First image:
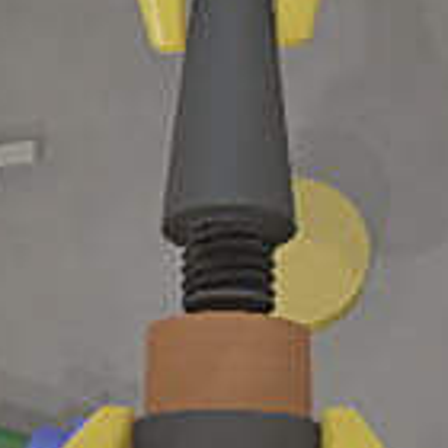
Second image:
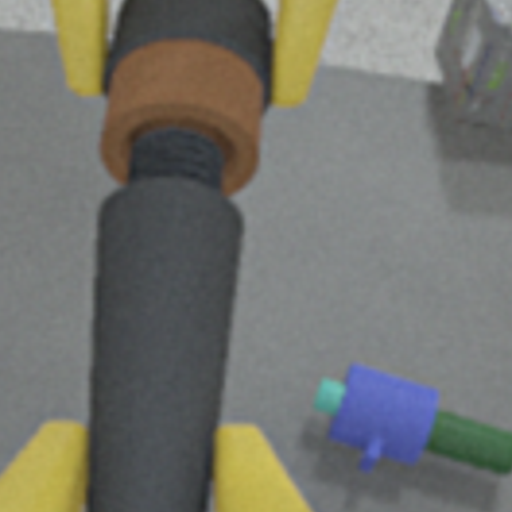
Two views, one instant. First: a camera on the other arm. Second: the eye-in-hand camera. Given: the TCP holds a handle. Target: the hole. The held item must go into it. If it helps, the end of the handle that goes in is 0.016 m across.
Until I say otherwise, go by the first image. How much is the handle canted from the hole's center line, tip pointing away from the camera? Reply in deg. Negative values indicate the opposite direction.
0

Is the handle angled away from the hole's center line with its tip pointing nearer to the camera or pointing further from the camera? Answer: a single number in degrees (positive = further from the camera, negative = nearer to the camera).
0

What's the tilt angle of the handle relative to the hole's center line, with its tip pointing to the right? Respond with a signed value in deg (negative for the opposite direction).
1

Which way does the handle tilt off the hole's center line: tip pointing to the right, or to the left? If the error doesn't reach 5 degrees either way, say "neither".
neither

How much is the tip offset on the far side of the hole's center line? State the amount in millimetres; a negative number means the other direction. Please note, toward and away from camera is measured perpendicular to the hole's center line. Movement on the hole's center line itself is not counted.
-3.7
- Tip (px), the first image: (228, 310)
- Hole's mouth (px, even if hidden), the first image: (228, 334)
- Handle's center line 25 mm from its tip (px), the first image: (229, 171)
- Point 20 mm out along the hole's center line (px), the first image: (231, 222)
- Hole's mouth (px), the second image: (179, 156)
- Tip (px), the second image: (176, 156)
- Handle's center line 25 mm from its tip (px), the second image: (165, 284)
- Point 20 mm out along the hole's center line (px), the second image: (168, 253)
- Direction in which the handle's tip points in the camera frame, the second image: [0.04, -0.86, 0.51]
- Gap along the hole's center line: 3.1 mm
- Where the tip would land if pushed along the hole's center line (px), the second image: (178, 142)
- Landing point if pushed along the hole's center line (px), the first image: (228, 328)

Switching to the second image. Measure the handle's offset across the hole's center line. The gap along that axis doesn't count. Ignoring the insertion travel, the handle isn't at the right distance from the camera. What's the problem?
It's too close to the camera.

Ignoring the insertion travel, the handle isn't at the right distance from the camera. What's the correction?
Move it farther from the camera.
